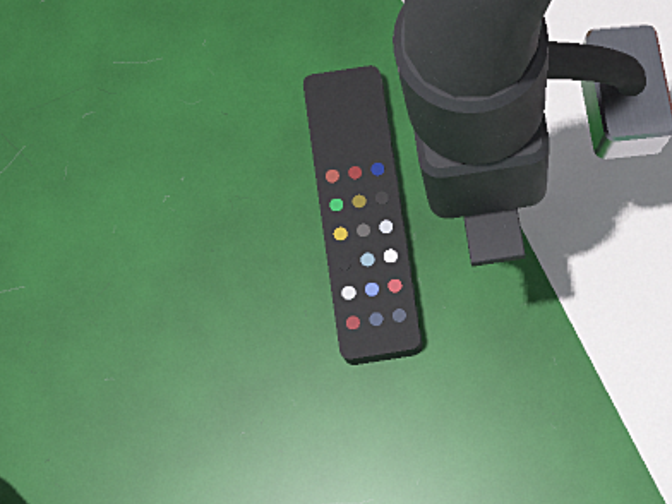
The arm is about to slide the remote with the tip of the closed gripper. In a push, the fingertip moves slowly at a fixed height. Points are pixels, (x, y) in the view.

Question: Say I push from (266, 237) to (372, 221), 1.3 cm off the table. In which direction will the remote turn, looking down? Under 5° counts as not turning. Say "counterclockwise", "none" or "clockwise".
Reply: counterclockwise
